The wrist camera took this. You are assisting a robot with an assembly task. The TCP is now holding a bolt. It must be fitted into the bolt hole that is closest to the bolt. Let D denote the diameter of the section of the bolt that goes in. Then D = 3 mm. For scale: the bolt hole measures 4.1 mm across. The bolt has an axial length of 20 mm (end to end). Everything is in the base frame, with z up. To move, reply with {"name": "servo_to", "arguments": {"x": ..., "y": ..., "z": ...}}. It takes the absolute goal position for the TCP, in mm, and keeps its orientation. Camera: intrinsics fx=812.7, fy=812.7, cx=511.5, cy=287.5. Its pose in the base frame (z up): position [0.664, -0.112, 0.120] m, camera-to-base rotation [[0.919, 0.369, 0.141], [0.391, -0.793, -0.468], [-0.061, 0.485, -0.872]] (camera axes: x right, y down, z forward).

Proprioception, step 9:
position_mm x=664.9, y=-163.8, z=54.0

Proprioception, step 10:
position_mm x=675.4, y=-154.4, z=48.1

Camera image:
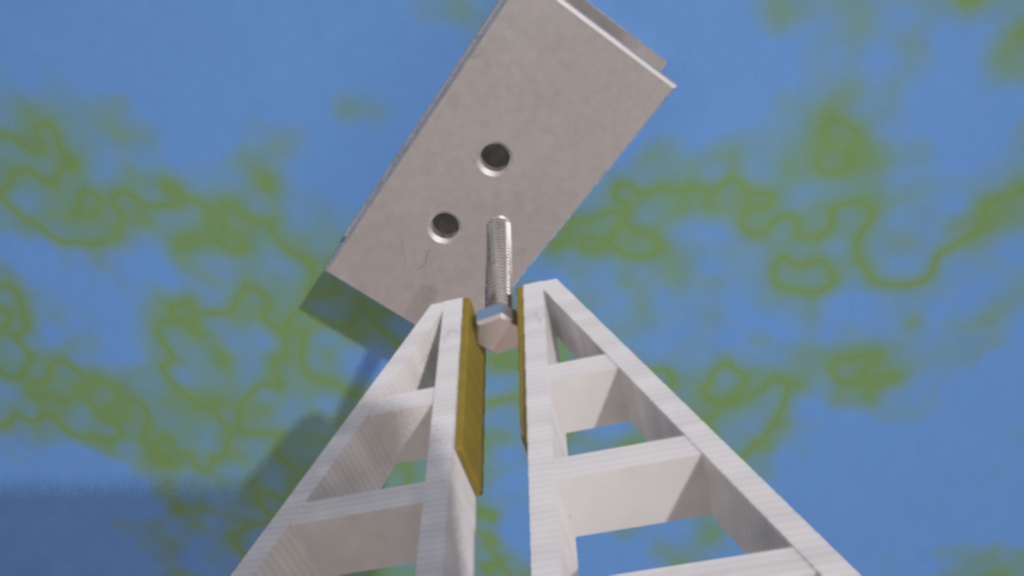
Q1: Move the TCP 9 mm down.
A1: {"name": "servo_to", "arguments": {"x": 675.4, "y": -154.4, "z": 39.1}}
